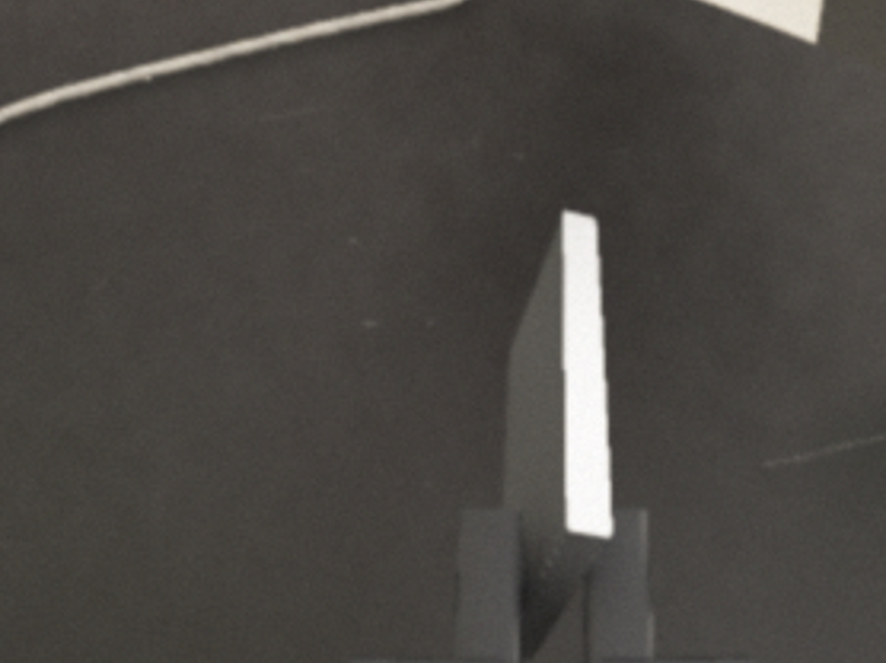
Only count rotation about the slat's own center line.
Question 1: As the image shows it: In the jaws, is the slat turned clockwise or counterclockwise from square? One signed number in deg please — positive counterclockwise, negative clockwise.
-17
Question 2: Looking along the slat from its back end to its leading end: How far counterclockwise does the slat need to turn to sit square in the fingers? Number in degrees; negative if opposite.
17
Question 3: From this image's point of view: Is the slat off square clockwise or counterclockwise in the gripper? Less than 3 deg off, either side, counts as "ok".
Clockwise
